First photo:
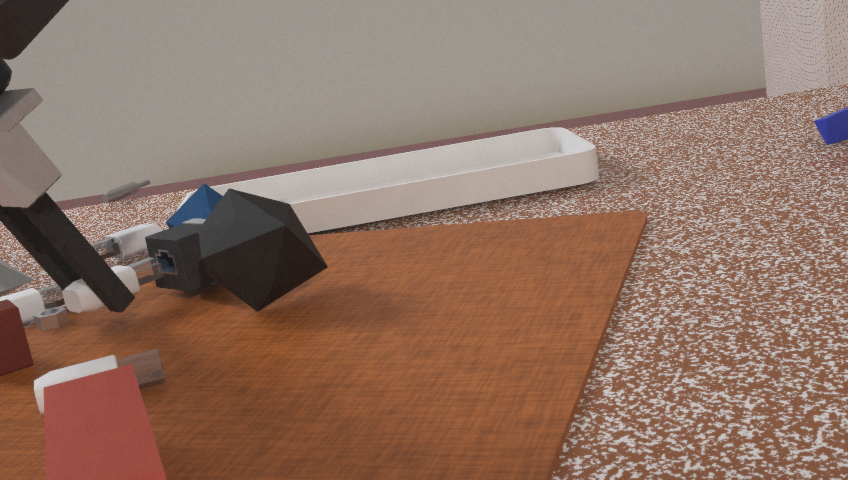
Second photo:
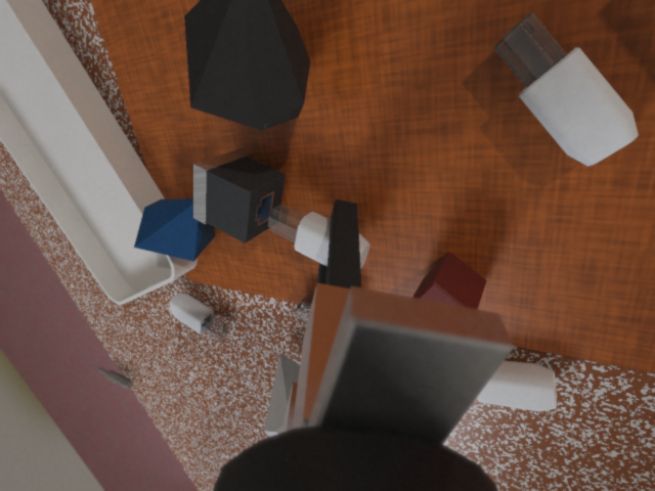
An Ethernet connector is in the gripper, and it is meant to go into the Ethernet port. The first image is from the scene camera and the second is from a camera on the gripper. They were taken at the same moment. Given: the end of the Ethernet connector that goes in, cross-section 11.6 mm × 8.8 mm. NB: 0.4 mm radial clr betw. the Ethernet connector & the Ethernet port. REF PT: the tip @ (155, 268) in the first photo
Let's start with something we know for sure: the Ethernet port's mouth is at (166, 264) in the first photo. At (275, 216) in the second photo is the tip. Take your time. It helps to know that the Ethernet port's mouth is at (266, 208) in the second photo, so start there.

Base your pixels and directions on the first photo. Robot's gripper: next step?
Shift the Ethernet connector 2.3 mm nearer to the camera. Then slide it straight in.
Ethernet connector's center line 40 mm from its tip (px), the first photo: (79, 298)
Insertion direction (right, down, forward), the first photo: [0.63, -0.29, 0.72]
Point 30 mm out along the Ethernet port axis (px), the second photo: (323, 236)
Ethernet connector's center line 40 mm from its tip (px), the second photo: (354, 255)
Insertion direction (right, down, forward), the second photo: [-0.85, -0.42, 0.31]
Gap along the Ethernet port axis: 4.9 mm
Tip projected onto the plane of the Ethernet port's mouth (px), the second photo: (266, 212)
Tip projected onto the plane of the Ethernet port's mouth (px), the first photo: (163, 265)
